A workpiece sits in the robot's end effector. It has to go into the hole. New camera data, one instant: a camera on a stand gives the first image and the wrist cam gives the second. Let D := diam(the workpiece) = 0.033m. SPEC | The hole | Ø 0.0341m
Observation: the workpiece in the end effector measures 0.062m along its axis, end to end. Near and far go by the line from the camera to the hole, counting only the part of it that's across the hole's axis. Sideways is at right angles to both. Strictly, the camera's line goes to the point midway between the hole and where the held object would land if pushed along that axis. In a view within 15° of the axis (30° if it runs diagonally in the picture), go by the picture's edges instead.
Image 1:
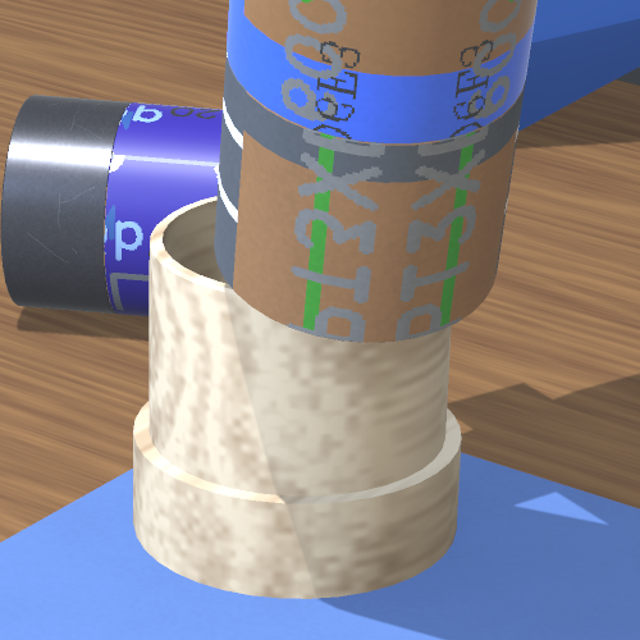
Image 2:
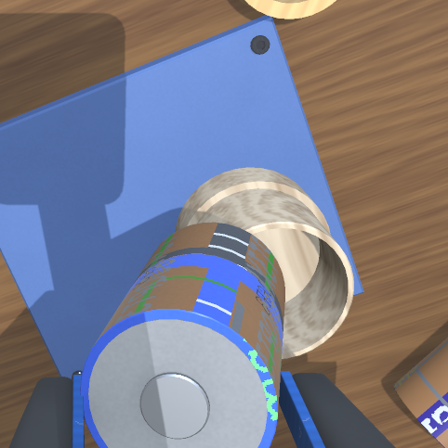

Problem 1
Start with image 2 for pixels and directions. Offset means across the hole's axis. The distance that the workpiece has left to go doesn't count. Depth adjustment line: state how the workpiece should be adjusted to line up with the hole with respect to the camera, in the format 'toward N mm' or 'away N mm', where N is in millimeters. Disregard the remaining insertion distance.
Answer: away 9.9 mm

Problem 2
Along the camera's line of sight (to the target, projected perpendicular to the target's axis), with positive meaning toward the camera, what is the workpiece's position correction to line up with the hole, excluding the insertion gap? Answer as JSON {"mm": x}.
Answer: {"mm": -9.9}

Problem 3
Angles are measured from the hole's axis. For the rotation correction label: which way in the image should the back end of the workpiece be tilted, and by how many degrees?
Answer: Right, 11°

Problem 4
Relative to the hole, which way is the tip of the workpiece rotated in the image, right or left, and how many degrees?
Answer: Right, 11 degrees

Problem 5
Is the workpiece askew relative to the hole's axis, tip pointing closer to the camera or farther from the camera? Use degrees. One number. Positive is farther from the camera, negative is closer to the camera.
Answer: 12
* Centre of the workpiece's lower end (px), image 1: (356, 254)
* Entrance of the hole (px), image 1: (303, 240)
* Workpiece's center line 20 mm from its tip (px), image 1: (371, 112)
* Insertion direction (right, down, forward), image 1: [-0.06, 0.91, 0.41]
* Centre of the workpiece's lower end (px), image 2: (213, 289)
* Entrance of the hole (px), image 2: (277, 293)
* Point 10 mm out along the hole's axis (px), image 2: (287, 312)
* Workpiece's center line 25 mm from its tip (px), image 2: (200, 326)
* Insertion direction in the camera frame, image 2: [0.01, -0.32, 0.95]
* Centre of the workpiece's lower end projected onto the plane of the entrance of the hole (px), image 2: (210, 281)
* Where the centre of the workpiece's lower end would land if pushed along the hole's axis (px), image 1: (355, 290)

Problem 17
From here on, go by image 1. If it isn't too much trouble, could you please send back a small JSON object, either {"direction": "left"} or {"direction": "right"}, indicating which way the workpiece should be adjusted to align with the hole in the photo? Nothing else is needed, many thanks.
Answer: {"direction": "left"}

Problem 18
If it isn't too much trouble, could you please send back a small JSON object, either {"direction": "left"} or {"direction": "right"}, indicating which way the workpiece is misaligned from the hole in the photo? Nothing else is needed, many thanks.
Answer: {"direction": "right"}

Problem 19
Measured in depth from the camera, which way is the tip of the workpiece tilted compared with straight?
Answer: Away from the camera
